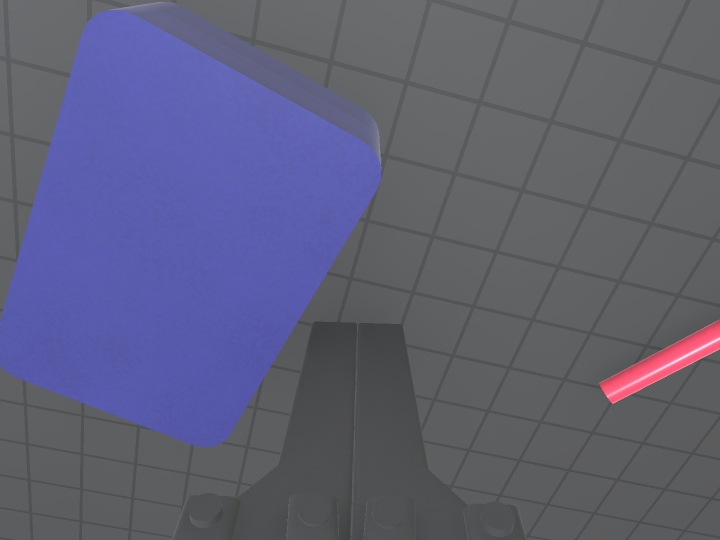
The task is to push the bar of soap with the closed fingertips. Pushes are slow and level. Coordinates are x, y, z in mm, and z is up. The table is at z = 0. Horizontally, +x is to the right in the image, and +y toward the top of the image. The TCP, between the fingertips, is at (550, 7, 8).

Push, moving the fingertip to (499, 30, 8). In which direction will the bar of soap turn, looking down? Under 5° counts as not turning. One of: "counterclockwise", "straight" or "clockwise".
clockwise

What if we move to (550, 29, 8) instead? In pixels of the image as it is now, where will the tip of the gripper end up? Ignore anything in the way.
(356, 285)

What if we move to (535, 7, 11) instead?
(288, 373)

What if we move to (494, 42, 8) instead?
(78, 229)
